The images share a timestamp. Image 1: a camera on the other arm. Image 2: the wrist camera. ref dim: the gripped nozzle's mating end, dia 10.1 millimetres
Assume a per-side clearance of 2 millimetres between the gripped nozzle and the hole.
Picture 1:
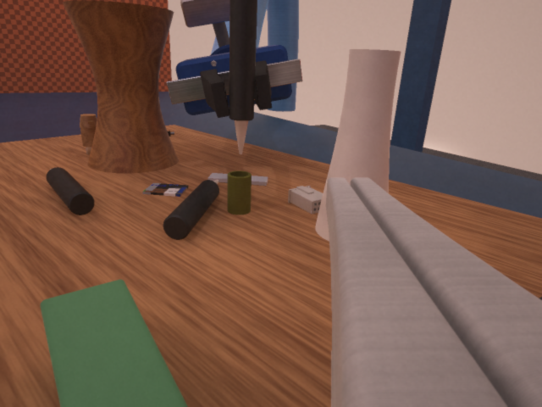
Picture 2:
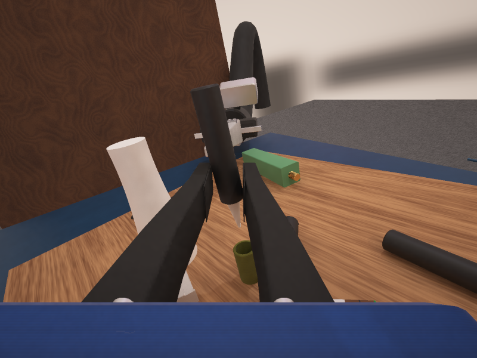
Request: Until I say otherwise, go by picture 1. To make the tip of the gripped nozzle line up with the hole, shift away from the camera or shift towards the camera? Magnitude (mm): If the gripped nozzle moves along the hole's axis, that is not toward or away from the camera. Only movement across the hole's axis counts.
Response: away, 4.5 mm
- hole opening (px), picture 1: (239, 174)
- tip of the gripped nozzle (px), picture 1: (240, 154)
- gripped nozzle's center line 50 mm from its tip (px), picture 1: (242, 80)
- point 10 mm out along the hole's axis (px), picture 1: (239, 160)
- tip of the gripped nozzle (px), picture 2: (239, 226)
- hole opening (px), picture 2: (244, 247)
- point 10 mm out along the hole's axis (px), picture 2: (241, 237)
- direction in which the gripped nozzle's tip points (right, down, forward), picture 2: [0.21, 0.89, 0.41]
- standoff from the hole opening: 16.1 mm
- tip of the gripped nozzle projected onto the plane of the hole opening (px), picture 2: (243, 243)
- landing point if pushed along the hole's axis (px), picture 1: (240, 175)
